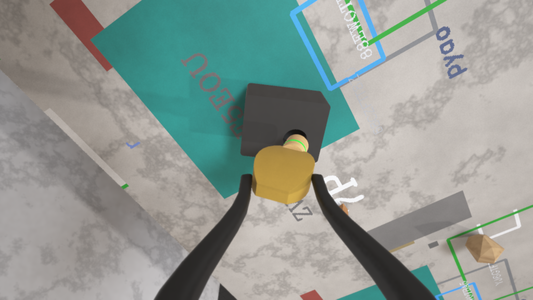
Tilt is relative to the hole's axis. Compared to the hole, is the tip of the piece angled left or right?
Right.
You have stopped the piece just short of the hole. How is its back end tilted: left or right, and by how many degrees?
Left, 16.4°
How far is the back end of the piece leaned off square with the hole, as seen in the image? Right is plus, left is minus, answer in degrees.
-16.4°
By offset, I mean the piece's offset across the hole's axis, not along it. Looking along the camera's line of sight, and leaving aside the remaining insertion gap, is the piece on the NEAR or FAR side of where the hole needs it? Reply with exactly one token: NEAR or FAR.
NEAR
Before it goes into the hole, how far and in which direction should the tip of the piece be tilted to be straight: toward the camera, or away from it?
8.1° toward the camera
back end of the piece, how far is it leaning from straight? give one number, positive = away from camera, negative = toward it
-8.1°
